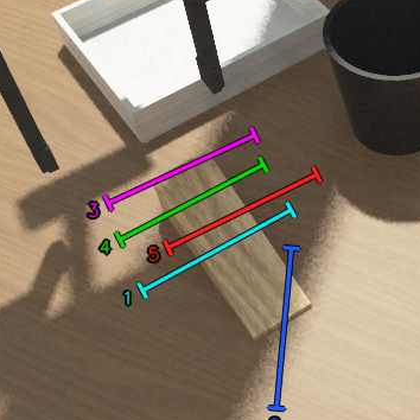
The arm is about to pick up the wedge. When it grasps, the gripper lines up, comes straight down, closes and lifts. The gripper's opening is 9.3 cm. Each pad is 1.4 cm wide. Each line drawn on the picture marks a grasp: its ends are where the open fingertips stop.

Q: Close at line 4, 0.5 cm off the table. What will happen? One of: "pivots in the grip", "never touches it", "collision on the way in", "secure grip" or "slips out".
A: secure grip
